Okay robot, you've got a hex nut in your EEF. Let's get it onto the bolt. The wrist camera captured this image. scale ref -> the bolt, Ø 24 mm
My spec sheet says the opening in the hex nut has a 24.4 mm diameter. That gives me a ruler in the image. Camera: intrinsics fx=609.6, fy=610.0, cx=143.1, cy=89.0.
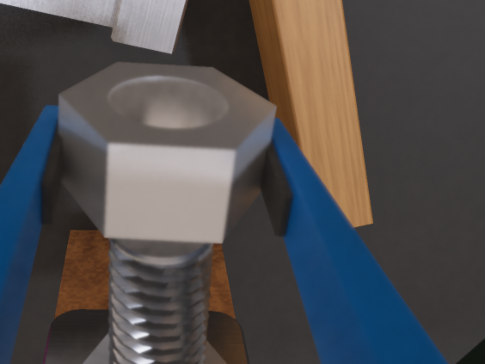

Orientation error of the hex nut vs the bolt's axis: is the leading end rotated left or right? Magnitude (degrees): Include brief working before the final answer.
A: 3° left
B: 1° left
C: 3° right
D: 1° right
Leading end at [160, 184]
20 mm back along its center line: [168, 101]
If it were straight, that would be at [163, 100]
The difference has a component of 4.3 px right
At about 4.91 px/mm, that's 4.3 / 4.91 = 0.9 mm
Its tail end leans asin(0.9 / 20) = 3° that way, so its leading end points left
Answer: A
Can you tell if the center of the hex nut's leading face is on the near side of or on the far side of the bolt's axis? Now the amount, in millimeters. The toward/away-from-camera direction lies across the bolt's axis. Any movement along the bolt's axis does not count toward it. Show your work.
Leading end at [160, 184], bolt at [161, 226]
Gap along the axis ≈ 10.0 mm
Pushed straight on, it lands at [159, 223]
Its miss has a component of 2.8 px to the far side
Scale that way ≈ 2.69 px/mm
Offset = 2.8 / 2.69 = 1.0 mm
Answer: 1.0 mm to the far side
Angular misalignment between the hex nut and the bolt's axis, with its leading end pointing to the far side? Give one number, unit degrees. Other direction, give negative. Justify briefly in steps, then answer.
Leading end at [160, 184]
20 mm back along its center line: [168, 101]
If it were straight, that would be at [163, 100]
The difference has a component of 0.6 px to the near side
At about 2.03 px/mm, that's 0.6 / 2.03 = 0.3 mm
Its tail end leans asin(0.3 / 20) = 1° that way, so its leading end points to the far side
Answer: 1
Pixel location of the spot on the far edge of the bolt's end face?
[162, 198]
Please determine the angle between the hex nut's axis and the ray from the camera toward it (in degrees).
57
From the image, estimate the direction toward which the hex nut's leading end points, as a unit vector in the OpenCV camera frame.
[-0.06, 0.91, 0.41]
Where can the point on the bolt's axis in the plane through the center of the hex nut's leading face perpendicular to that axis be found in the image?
[162, 187]
